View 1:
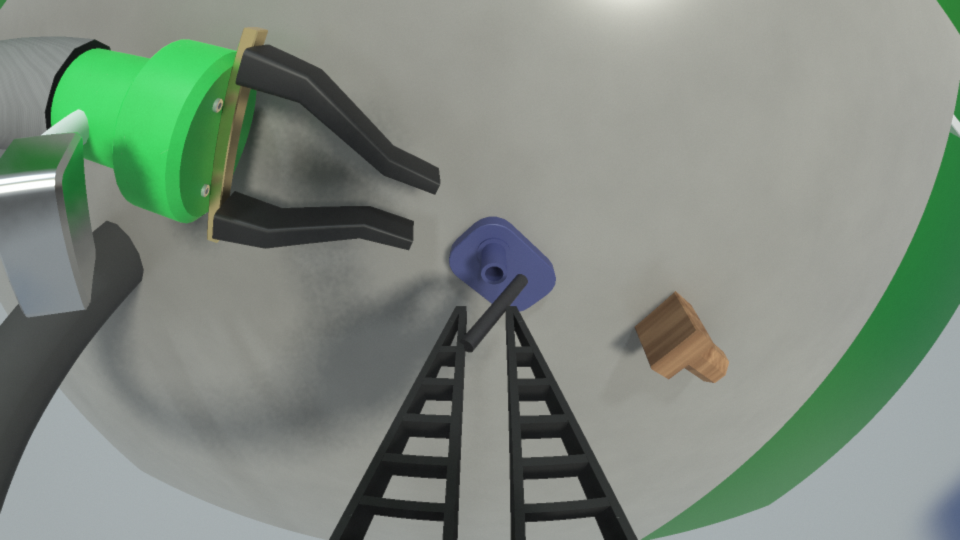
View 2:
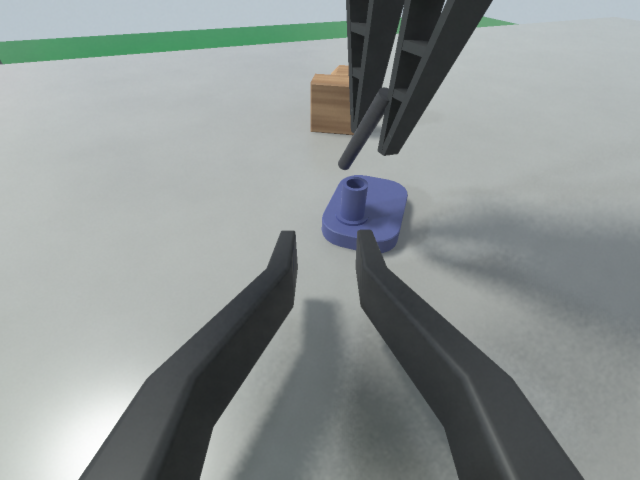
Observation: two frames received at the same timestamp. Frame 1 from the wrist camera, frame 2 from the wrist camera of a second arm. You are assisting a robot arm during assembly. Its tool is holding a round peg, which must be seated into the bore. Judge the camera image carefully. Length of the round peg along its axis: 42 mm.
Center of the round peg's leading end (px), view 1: (521, 279)
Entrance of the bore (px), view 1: (494, 273)
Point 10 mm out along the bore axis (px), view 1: (494, 288)
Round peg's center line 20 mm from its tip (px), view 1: (498, 307)
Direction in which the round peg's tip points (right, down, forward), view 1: [0.52, -0.51, 0.68]
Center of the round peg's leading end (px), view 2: (343, 164)
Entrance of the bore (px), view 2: (355, 183)
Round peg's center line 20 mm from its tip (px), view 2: (360, 136)
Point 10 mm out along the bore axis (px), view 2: (357, 162)
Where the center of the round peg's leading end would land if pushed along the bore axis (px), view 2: (343, 170)
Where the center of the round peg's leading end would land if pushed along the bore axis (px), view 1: (521, 275)
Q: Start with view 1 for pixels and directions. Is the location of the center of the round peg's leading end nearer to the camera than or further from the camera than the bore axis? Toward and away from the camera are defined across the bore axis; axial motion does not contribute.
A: Further
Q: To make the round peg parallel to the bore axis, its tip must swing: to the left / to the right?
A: Left
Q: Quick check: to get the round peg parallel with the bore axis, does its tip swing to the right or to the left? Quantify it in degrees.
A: 30° left
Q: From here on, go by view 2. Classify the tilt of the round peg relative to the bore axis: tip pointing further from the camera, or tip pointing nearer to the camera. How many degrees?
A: 25° further
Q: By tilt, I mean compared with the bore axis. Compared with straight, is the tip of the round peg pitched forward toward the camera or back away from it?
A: The tip is pitched back away from the camera.
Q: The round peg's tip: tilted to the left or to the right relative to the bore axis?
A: Left
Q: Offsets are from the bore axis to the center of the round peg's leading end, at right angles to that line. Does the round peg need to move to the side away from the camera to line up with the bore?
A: No
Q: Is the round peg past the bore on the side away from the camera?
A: Yes
